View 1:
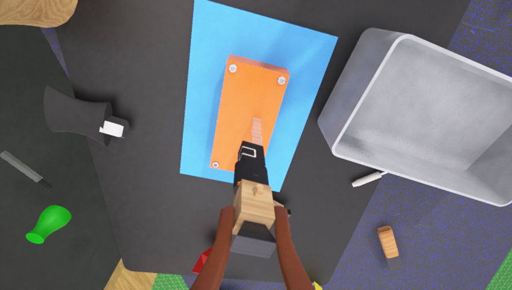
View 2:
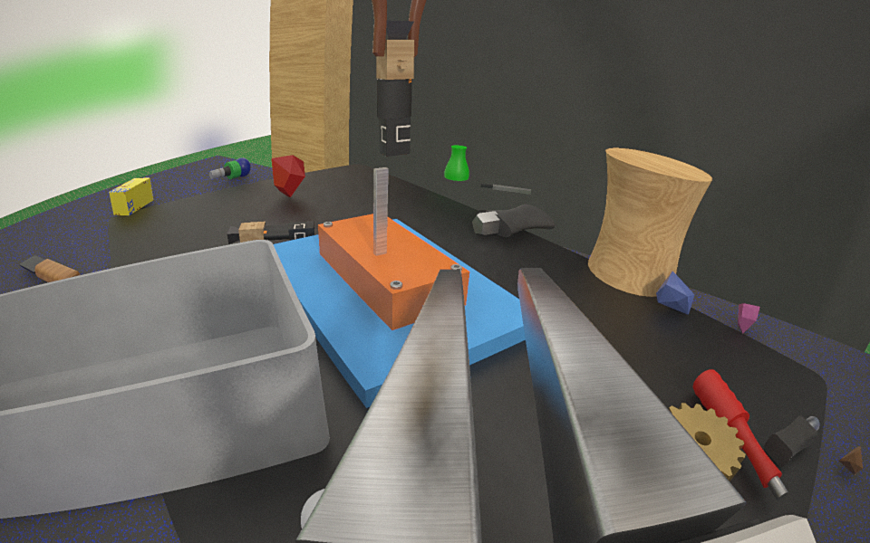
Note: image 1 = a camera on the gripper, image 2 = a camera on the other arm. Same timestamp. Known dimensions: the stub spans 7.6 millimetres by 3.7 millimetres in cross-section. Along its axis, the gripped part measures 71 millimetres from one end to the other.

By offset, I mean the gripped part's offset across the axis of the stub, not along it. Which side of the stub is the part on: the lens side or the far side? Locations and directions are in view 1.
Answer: the lens side
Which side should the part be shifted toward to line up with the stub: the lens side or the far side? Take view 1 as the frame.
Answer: the far side
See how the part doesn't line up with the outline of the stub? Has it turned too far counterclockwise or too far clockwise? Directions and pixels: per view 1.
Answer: clockwise
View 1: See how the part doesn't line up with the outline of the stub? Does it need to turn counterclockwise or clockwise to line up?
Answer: counterclockwise
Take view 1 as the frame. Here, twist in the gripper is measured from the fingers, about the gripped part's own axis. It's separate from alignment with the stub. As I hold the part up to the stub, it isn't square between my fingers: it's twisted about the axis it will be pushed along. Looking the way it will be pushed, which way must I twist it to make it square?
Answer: Counterclockwise
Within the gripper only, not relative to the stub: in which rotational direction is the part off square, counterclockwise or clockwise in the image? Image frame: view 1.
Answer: Clockwise
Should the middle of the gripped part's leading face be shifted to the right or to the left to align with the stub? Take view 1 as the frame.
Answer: Right
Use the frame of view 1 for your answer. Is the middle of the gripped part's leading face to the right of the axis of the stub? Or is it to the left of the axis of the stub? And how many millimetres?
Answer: Left, 3.6 mm
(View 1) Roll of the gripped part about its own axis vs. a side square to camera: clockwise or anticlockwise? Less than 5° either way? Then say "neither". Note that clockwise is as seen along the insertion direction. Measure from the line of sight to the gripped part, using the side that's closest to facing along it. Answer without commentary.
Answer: Clockwise
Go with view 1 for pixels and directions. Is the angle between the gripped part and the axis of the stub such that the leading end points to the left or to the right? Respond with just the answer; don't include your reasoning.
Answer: Left
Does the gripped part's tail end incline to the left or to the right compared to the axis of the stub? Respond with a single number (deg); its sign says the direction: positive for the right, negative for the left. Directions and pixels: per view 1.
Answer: +2.7
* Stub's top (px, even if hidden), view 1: (256, 150)
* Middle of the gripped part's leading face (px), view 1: (250, 149)
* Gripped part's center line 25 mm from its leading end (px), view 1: (251, 173)
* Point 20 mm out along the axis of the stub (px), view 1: (255, 167)
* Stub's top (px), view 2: (381, 168)
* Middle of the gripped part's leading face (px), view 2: (394, 153)
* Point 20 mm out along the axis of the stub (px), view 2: (382, 133)
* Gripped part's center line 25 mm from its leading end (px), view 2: (394, 107)
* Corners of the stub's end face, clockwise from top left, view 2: (373, 168), (385, 167), (388, 168), (376, 170)
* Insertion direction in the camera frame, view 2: [-0.06, 0.88, 0.47]
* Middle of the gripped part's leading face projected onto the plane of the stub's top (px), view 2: (394, 170)
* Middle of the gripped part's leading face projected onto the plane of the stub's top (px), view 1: (251, 142)
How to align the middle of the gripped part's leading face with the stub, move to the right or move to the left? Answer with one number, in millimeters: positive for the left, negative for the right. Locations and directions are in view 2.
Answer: +7.1
